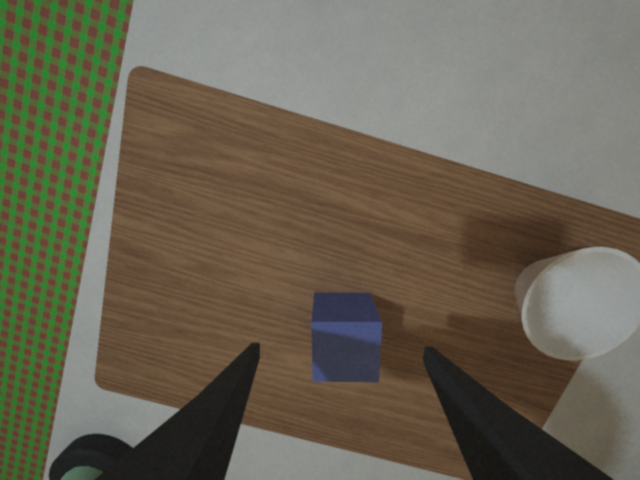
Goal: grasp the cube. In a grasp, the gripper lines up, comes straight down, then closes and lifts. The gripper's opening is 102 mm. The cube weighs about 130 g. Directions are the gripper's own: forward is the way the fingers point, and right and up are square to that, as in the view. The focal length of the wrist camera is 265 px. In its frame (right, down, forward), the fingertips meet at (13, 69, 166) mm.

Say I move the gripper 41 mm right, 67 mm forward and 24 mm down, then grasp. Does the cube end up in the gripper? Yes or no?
No
